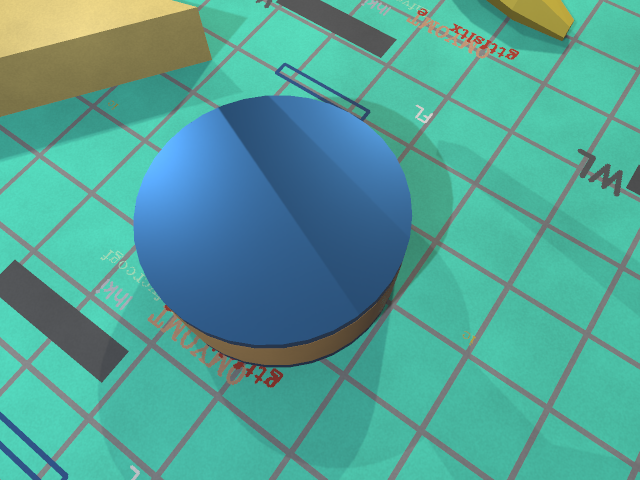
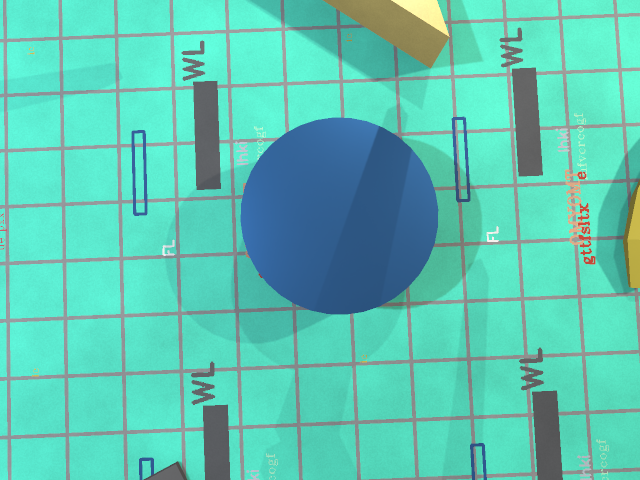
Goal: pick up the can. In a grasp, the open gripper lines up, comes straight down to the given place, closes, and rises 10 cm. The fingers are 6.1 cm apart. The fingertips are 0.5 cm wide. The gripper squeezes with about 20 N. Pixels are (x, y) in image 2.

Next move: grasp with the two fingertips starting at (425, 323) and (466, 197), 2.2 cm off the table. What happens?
The fingers miss it, and close on air.
